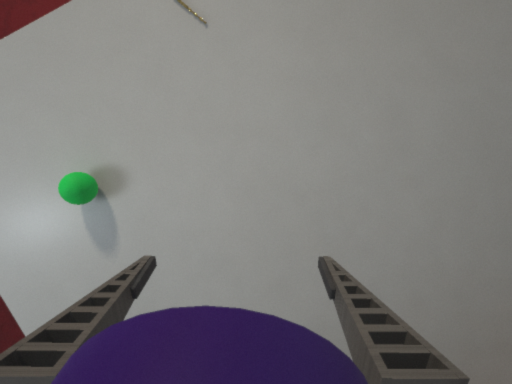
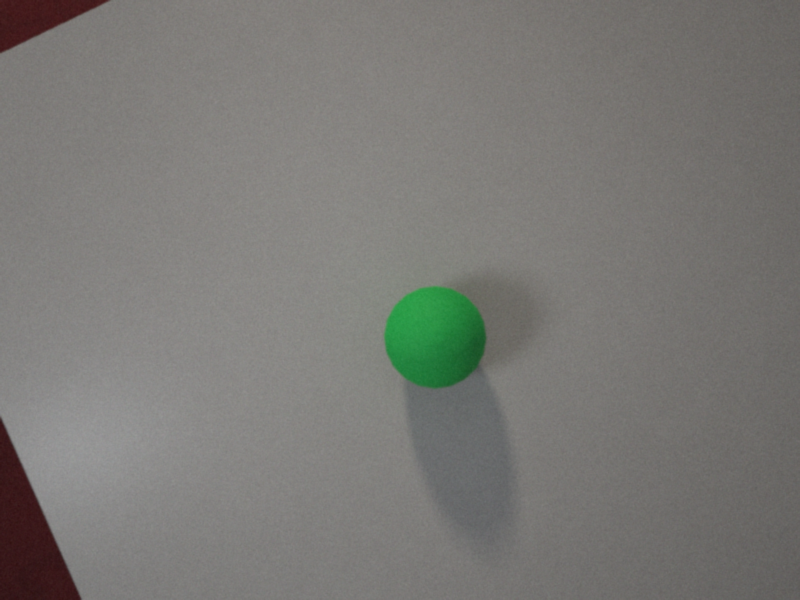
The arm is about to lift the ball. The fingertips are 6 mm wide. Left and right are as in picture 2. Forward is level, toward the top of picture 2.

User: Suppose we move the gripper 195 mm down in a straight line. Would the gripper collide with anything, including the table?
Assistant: Yes.
